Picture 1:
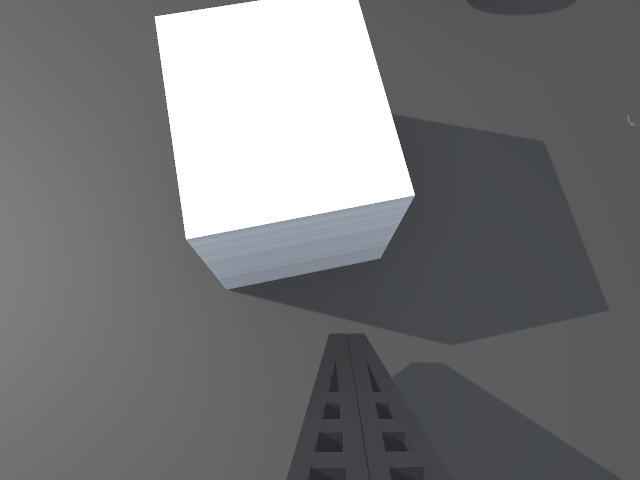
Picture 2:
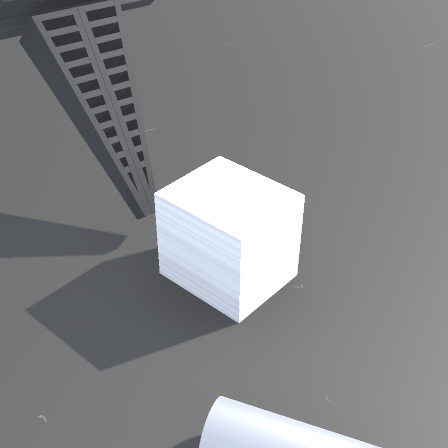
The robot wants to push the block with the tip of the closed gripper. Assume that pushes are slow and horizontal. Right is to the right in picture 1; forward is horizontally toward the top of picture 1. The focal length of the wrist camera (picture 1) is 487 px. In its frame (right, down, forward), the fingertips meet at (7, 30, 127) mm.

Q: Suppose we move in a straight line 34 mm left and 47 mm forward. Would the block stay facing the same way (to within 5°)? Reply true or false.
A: false

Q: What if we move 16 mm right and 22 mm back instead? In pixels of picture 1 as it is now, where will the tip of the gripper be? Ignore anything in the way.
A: (413, 447)

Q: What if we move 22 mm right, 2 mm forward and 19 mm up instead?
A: (448, 337)
